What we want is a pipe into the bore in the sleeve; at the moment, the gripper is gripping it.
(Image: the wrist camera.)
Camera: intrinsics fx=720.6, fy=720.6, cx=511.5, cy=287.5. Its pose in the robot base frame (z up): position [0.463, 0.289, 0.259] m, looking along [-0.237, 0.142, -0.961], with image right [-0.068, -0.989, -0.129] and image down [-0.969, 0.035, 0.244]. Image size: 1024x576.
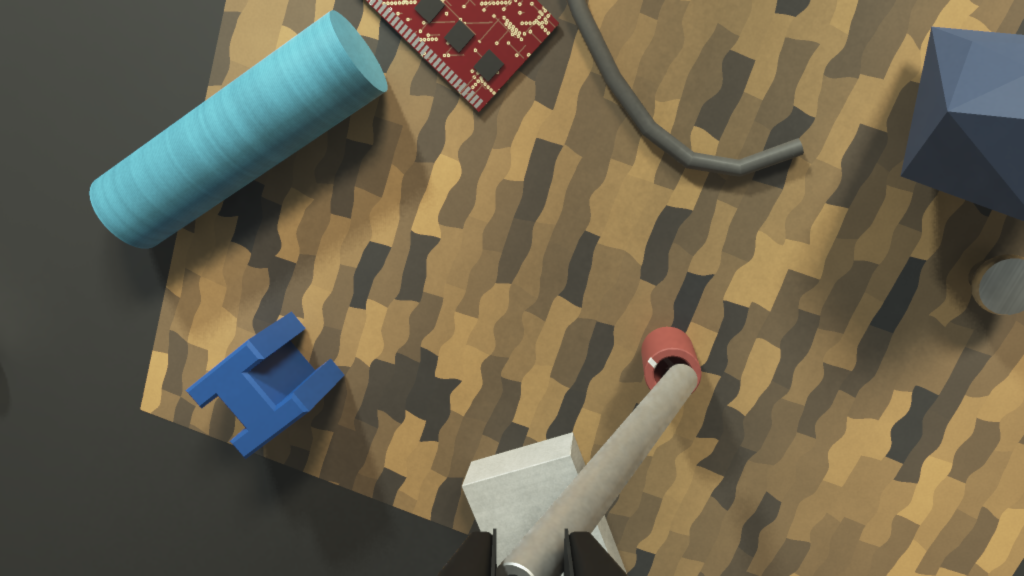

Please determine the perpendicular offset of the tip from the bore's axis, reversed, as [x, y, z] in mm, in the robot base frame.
[-3.7, 1.9, 0.0]
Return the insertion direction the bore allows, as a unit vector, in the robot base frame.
[0.00, 0.00, -1.00]
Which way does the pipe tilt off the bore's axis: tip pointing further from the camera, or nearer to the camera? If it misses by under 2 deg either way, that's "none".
further
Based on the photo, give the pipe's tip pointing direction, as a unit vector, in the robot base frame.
[-0.03, -0.34, -0.94]
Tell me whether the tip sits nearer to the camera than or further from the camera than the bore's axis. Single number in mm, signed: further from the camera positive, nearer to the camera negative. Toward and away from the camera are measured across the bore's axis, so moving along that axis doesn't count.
-3
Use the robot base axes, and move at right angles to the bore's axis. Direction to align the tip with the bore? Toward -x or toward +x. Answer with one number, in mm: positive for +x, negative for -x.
-4
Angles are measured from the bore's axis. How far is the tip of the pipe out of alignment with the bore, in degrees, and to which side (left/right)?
19 degrees, right
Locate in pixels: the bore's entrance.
[672, 374]
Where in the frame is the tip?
[682, 378]
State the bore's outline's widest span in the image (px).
38 px
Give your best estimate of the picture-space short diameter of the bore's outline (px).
35 px
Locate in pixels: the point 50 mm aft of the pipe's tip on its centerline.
[633, 440]
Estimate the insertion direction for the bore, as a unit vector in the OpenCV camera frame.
[0.13, -0.24, 0.96]
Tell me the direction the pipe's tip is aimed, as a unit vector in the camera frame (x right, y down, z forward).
[0.46, -0.21, 0.86]
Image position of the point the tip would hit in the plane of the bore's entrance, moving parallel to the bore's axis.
[678, 364]
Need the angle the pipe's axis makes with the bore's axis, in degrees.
20 deg
